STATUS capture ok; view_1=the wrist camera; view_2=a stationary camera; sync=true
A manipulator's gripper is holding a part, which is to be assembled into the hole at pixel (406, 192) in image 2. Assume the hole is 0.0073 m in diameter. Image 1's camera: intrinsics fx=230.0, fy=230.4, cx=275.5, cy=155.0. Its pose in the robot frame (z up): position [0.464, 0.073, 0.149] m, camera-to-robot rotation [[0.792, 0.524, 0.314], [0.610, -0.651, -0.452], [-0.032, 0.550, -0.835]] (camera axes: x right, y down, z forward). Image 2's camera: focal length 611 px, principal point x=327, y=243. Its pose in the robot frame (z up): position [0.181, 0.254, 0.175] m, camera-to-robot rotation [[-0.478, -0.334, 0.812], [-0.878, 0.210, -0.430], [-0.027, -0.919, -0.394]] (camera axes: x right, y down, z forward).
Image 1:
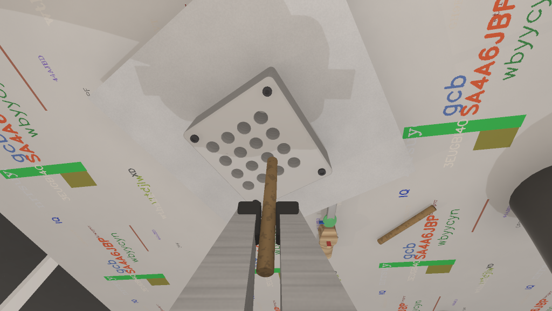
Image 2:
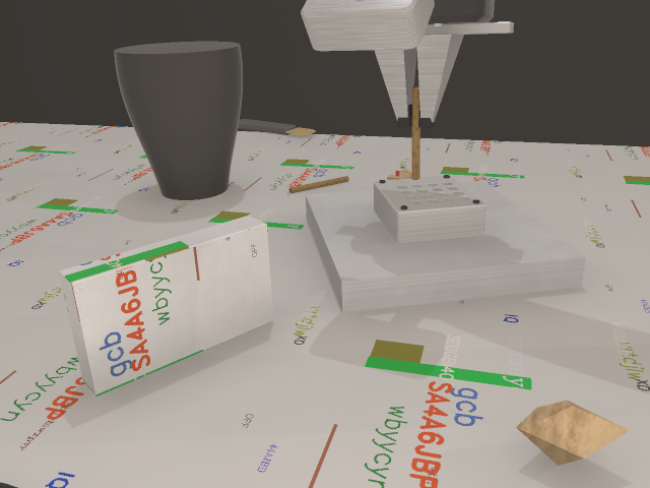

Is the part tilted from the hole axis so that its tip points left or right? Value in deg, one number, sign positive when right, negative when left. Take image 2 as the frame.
+1
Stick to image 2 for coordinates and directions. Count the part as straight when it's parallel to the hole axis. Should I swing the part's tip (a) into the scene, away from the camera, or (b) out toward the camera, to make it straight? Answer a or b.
b
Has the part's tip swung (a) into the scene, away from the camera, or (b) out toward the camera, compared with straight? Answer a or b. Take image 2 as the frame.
a
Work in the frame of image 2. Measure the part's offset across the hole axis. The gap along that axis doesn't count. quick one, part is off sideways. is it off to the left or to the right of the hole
to the right
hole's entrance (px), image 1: x=283, y=149
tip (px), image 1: x=272, y=160
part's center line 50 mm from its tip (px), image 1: x=267, y=241
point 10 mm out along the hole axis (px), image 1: x=283, y=159
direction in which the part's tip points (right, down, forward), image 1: [0.02, -0.52, 0.85]
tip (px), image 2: x=415, y=178
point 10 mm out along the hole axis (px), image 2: x=406, y=177
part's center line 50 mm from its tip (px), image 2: x=416, y=104
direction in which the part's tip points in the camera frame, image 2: [0.05, 0.91, 0.42]
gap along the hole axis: 0.0096 m
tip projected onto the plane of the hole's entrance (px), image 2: x=415, y=192
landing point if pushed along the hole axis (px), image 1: x=273, y=150
